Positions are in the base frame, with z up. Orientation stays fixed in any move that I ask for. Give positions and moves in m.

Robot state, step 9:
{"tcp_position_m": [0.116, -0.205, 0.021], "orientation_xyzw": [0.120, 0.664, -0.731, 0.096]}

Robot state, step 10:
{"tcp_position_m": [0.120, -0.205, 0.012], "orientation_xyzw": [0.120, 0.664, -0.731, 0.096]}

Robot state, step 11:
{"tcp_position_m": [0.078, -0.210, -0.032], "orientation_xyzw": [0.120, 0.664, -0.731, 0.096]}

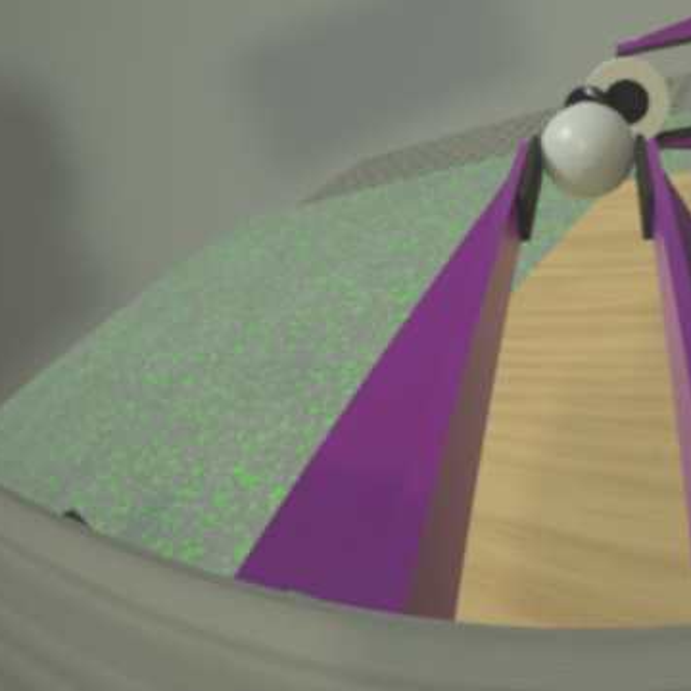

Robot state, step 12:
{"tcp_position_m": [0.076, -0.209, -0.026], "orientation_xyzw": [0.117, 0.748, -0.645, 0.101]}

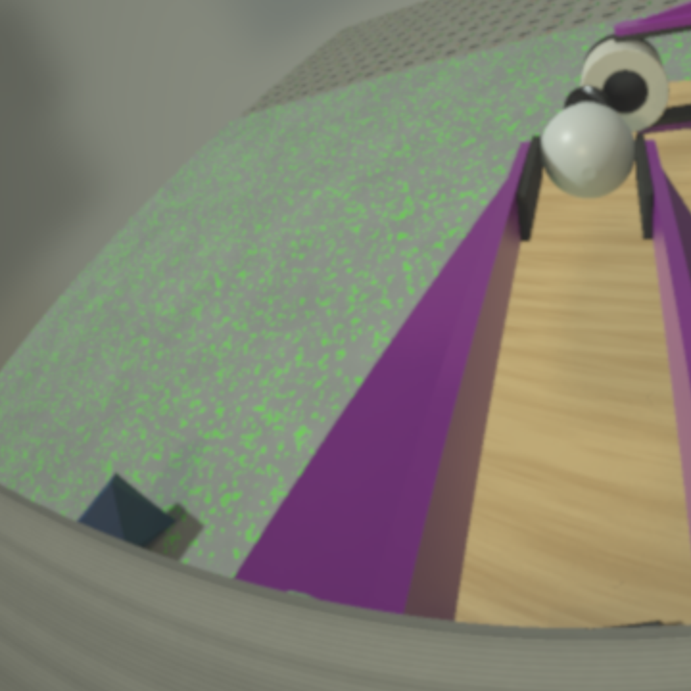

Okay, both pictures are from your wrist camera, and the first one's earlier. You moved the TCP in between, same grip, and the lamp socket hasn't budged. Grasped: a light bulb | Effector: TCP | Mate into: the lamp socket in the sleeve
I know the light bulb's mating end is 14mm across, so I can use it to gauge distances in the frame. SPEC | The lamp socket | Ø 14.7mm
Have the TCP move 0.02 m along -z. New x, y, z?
[0.076, -0.209, -0.046]
